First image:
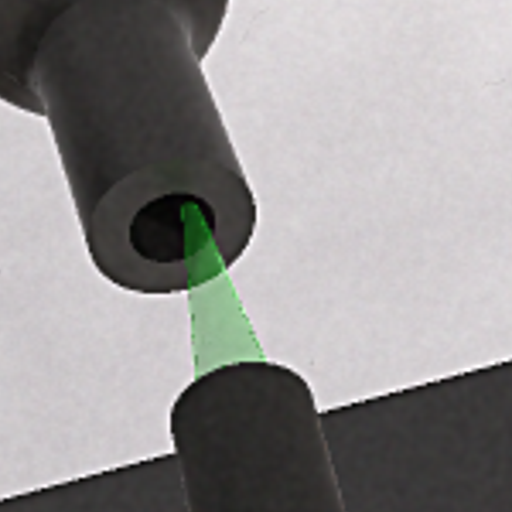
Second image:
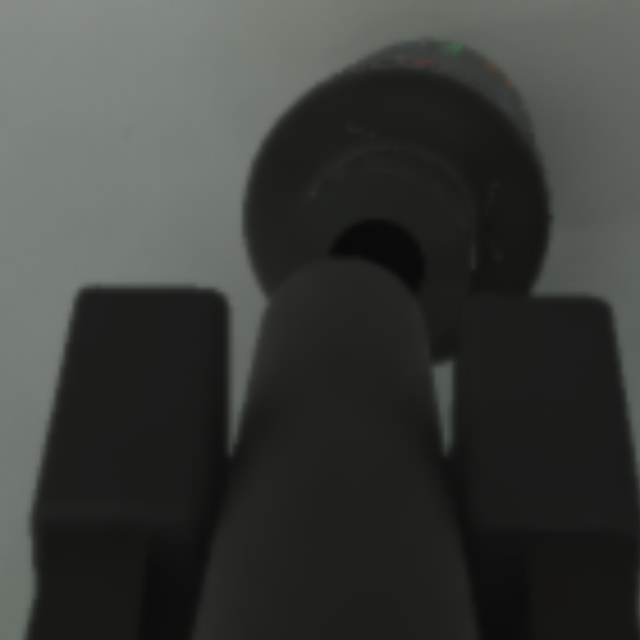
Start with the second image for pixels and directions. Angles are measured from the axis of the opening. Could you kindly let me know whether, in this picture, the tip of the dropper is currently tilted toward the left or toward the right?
The tip is tilted toward the left.
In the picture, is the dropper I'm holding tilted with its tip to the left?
Yes
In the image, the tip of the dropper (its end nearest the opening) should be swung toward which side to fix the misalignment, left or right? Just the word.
right
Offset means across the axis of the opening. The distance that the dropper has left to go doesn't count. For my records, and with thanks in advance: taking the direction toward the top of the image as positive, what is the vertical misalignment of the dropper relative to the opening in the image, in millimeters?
-0.7 mm
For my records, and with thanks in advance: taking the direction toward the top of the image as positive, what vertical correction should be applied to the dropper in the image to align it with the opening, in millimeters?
+0.7 mm
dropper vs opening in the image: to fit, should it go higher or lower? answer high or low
high
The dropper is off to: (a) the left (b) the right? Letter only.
a
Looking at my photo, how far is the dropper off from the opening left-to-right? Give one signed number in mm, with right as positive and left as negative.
-2.3 mm
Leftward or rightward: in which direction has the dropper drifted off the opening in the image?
Leftward
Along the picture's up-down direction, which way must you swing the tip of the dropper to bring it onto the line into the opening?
Downward
